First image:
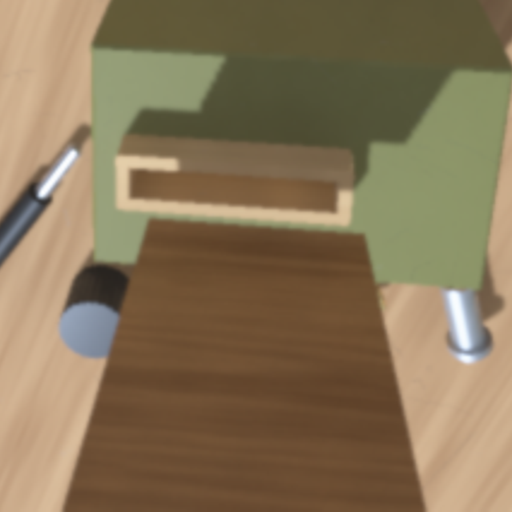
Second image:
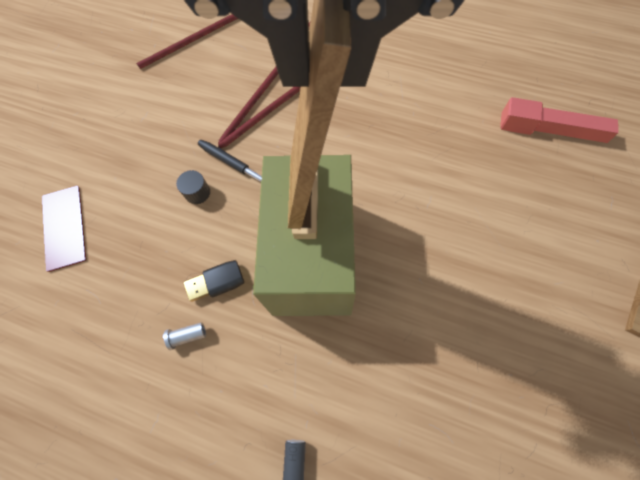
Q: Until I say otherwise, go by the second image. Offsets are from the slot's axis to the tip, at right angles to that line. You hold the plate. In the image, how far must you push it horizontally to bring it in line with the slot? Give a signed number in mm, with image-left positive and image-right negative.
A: -4.4 mm
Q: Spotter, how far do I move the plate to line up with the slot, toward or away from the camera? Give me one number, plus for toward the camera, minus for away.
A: -3.5 mm
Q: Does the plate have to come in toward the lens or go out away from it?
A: out
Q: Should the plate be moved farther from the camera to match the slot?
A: Yes
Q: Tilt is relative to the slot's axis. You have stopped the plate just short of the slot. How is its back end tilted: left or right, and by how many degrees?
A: Right, 11°
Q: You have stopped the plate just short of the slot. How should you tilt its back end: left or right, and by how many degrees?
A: Left, 11°
